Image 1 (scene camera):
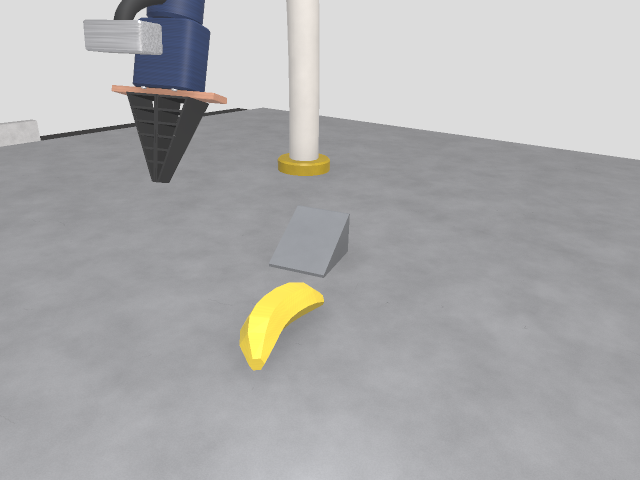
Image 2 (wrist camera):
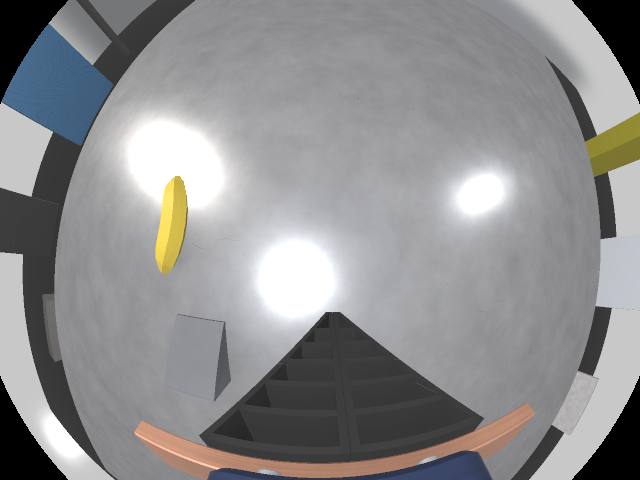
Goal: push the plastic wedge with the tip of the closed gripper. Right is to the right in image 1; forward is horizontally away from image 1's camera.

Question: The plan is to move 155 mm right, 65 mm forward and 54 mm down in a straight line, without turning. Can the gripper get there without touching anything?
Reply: No.
